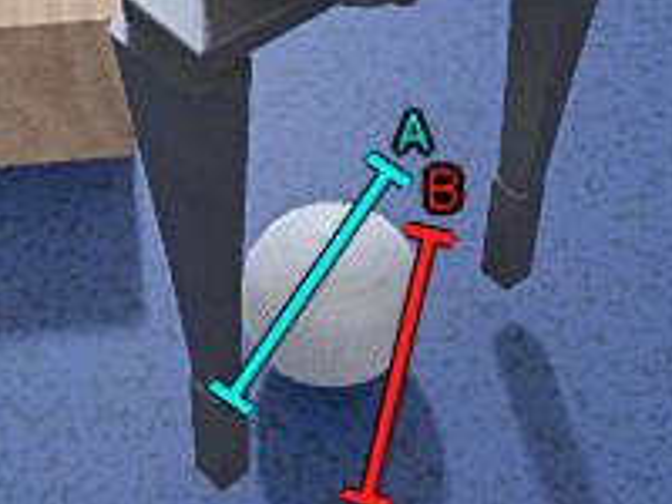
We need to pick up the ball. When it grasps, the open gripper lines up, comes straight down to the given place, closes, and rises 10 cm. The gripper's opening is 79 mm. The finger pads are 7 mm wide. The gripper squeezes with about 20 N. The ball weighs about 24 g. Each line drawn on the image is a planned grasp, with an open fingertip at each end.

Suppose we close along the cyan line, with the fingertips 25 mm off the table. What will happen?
It's held firmly, and lifts cleanly.
